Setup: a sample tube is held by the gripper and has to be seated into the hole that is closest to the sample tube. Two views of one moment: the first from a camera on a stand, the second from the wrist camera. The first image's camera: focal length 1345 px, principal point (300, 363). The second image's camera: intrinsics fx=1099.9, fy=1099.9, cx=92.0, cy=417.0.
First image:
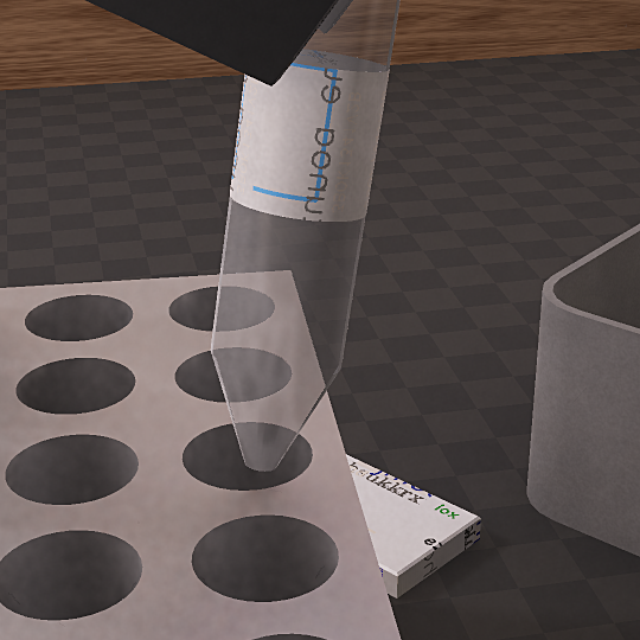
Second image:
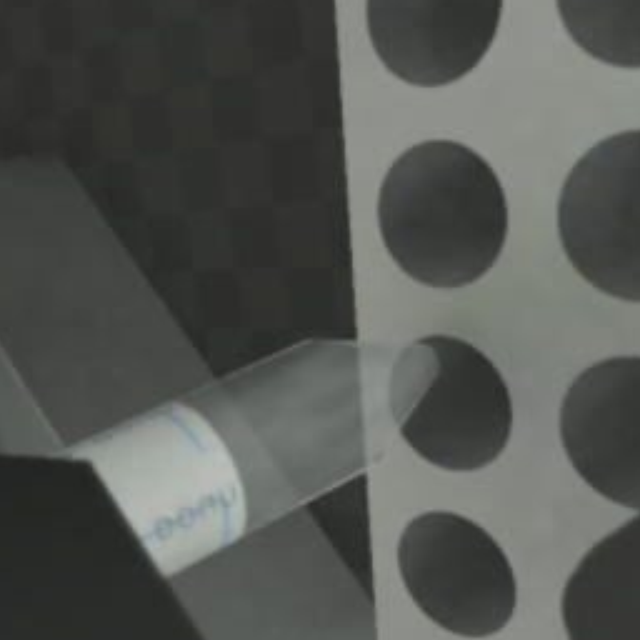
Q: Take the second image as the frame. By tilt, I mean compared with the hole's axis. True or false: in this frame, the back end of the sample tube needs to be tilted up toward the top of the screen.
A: True
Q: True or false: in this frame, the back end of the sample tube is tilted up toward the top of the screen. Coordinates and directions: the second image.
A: False
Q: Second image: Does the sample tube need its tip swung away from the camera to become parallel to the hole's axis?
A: yes
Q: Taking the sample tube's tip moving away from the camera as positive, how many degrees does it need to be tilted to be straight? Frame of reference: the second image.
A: 12°
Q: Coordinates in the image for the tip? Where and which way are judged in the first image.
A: (260, 464)
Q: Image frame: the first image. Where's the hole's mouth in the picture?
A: (247, 454)
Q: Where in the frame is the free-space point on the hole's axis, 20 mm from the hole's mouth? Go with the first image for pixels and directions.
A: (243, 343)
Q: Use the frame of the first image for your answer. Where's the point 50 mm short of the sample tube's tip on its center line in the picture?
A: (306, 146)
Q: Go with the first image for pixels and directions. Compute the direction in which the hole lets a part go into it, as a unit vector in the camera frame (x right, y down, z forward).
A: [0.01, 0.89, 0.46]
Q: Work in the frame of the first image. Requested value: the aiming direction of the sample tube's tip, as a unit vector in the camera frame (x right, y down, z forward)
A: [-0.14, 0.93, 0.33]
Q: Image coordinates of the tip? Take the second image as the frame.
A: (426, 360)
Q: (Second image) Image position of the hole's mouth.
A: (447, 404)
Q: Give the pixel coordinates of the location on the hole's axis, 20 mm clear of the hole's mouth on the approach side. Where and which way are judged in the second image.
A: (362, 445)
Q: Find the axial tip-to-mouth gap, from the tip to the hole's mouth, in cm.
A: 0.3 cm
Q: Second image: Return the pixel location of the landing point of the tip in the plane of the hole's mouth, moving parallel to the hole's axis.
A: (436, 355)
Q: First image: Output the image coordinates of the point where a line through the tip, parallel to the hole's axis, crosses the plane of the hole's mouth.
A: (261, 478)
